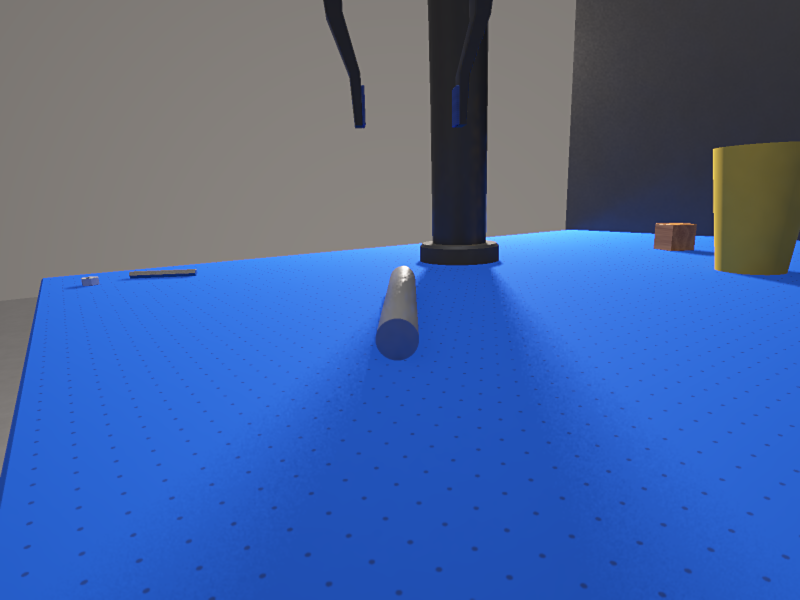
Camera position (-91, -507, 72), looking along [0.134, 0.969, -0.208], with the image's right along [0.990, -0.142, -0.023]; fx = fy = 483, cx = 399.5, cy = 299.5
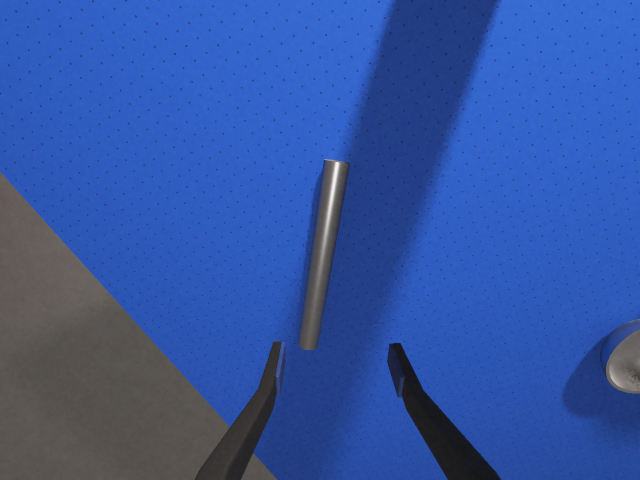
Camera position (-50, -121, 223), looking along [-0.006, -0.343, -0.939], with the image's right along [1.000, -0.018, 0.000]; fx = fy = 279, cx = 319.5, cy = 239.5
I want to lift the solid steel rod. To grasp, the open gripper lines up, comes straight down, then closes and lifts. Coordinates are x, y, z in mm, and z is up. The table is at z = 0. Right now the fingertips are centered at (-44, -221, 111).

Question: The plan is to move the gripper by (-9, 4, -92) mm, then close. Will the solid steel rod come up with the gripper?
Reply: No.
